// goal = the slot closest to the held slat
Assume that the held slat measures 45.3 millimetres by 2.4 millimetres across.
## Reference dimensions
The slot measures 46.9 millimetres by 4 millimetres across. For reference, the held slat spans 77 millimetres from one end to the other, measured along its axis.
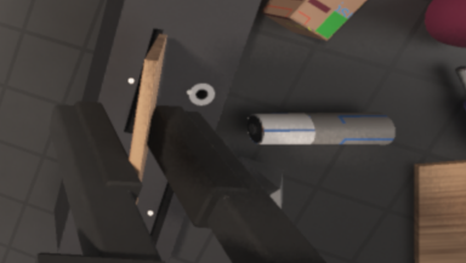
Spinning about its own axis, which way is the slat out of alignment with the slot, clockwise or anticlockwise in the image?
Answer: It's out anticlockwise.

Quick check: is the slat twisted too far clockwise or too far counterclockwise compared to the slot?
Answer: counterclockwise

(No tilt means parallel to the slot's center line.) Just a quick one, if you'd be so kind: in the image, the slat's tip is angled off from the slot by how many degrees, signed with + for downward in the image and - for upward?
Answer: +5°

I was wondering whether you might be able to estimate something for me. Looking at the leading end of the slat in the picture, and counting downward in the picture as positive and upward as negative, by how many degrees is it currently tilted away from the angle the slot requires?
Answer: +5°

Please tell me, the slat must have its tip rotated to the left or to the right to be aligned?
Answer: To the left.

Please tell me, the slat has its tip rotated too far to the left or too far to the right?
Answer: Too far to the right.

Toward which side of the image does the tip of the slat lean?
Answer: Right
